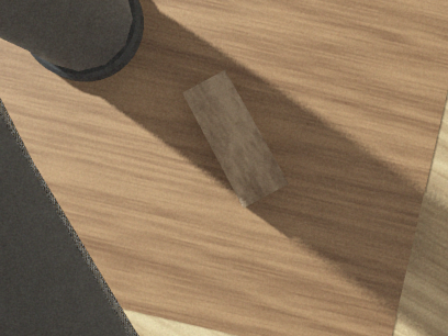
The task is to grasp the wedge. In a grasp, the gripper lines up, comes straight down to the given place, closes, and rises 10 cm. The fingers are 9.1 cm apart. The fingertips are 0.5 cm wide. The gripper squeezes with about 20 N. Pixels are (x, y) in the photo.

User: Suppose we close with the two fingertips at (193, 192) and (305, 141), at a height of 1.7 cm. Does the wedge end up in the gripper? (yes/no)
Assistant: yes
